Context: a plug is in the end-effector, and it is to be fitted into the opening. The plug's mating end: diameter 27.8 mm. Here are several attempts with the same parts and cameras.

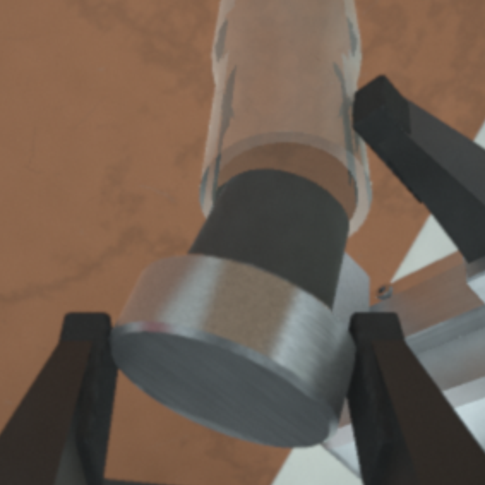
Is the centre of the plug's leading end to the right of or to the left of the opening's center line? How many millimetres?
0.0 mm

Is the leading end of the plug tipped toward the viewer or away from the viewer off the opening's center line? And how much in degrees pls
8.6° toward

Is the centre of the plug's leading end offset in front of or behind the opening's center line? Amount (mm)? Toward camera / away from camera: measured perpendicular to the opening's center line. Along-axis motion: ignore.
0.0 mm

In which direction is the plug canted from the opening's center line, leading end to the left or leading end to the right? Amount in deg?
16.0° right
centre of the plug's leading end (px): [283, 214]
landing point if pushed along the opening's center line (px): [284, 200]

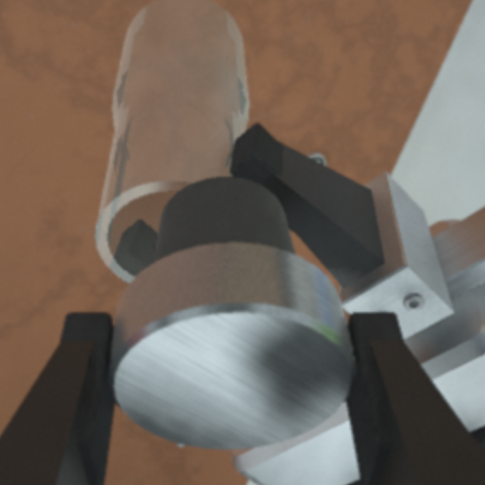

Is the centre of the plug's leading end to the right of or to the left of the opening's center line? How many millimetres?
10.2 mm right

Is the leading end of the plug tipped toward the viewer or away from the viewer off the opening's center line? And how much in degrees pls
0.3° toward

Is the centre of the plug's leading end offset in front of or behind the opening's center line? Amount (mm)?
8.9 mm in front

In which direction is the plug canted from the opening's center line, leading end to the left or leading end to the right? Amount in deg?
1.2° left
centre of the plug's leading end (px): [222, 226]
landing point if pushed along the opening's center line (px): [222, 211]
